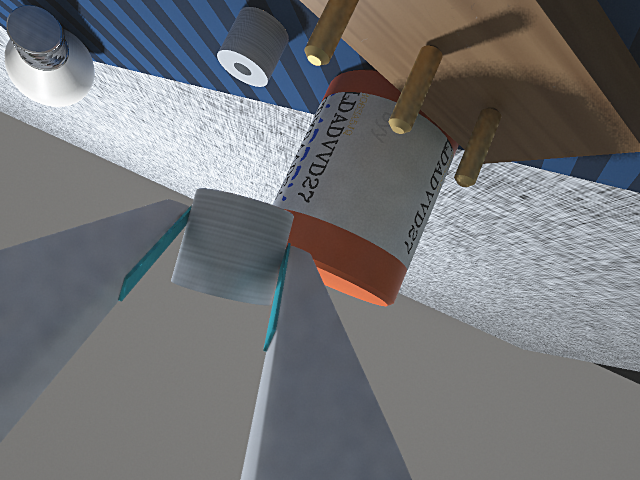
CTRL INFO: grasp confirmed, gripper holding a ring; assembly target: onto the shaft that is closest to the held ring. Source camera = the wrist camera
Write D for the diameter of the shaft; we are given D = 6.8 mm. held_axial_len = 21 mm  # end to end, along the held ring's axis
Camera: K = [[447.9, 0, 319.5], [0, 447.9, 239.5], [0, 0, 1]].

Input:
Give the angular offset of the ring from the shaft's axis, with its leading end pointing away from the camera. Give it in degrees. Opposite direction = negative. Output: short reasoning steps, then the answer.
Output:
If it were straight, the ring would be seen about 80° from end-on
It's seen about 84° from end-on
Its rear end leans 84 - 80 = 4° further from the camera, so its leading end points nearer to the camera
Final answer: -4
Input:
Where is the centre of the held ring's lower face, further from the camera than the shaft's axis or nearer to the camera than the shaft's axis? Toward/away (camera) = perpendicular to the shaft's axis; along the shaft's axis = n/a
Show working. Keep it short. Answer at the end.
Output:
Leading end at [246, 202], shaft at [314, 60]
Gap along the axis ≈ 39.4 mm
Pushed straight on, it lands at [316, 59]
Its miss has a component of 2.4 px nearer to the camera
Scale that way ≈ 2.1 px/mm
Offset = 2.4 / 2.1 = 1.1 mm
Final answer: nearer
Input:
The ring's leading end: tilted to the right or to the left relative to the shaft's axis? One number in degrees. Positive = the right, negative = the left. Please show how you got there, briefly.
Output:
Leading end at [246, 202]
20 mm back along its center line: [223, 288]
If it were straight, that would be at [207, 283]
The difference has a component of 16.9 px to the right
At about 4.54 px/mm, that's 16.9 / 4.54 = 3.7 mm
Its rear end leans asin(3.7 / 20) = 11° that way, so its leading end points to the left
Final answer: -11
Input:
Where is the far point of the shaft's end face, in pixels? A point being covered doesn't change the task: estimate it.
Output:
[312, 64]
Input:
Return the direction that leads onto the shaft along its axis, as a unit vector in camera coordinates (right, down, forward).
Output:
[0.40, -0.90, 0.16]
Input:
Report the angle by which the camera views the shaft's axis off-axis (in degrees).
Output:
61
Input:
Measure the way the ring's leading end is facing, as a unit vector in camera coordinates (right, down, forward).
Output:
[0.25, -0.97, 0.07]
